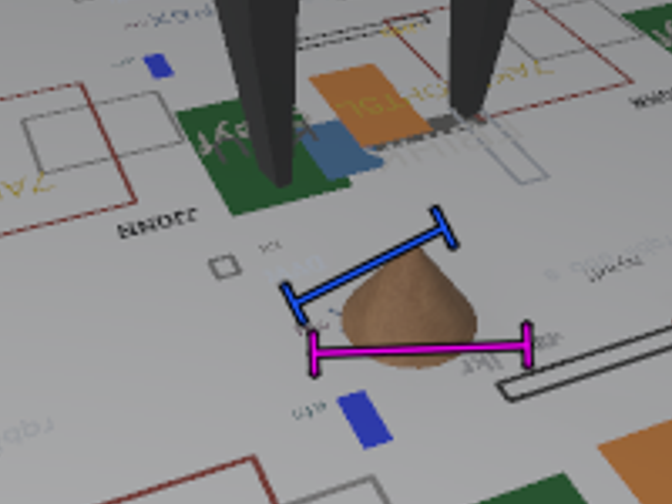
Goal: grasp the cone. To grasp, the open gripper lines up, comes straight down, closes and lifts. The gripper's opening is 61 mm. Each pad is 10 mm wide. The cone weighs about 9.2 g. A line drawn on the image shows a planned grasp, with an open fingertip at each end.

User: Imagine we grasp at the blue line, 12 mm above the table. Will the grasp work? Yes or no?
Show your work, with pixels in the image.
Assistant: Open fingertips: (294, 304) and (444, 227)
Way in: clear.
The fingers overlap it by 3 mm from their tips.
They only catch its edge, so the first finger pushes it aside.
Answer: No
